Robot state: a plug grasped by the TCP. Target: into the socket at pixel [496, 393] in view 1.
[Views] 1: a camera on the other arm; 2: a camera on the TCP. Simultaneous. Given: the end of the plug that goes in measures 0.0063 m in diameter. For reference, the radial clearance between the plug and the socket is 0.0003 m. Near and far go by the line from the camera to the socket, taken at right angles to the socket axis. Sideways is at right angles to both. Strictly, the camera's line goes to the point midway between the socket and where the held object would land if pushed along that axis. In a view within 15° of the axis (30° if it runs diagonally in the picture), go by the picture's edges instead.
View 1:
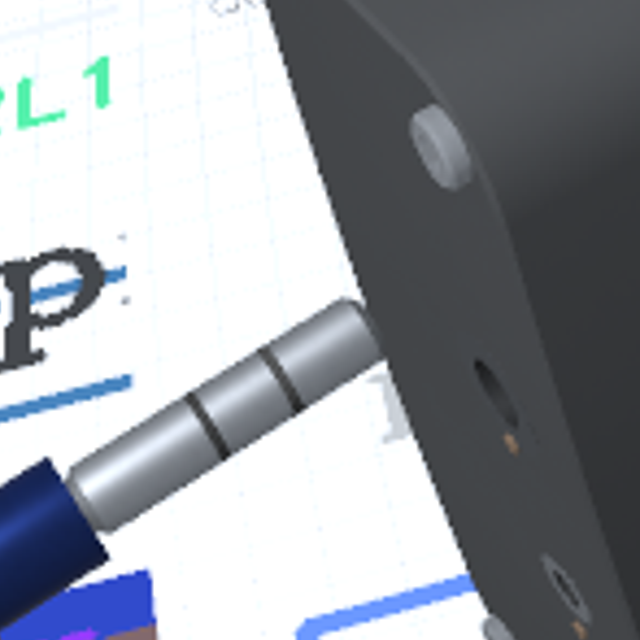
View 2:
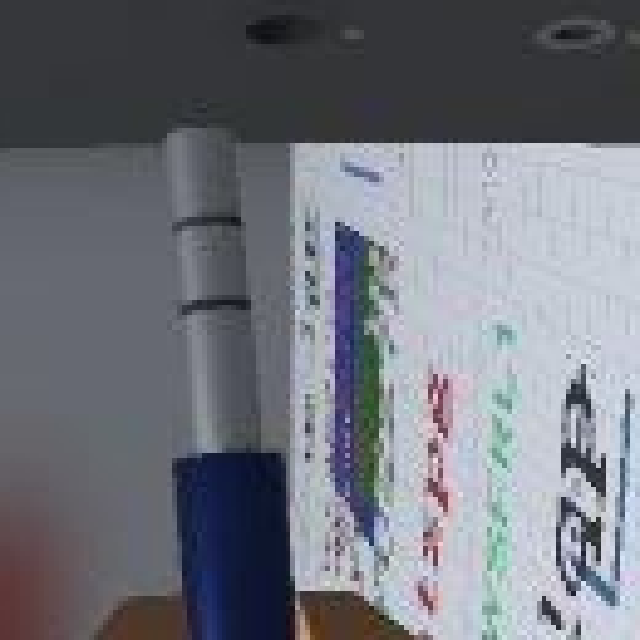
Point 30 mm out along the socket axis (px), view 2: [304, 366]
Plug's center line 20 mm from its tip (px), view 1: [177, 445]
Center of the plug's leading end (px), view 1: [370, 323]
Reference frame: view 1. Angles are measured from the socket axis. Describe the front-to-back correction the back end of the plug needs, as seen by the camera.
Leaning toward the camera
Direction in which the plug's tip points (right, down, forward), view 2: [-0.07, -0.99, 0.15]
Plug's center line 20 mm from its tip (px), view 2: [218, 344]
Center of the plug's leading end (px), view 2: [197, 128]
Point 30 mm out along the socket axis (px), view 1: [205, 569]
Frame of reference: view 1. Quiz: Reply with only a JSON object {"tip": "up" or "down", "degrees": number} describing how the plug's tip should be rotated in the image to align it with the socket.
{"tip": "down", "degrees": 2}
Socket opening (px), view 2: [284, 30]
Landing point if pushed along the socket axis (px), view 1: [434, 286]
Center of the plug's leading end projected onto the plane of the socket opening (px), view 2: [194, 60]
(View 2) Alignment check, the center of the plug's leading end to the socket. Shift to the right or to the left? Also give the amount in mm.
8 mm right
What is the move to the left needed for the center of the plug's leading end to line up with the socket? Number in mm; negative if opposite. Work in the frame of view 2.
-8
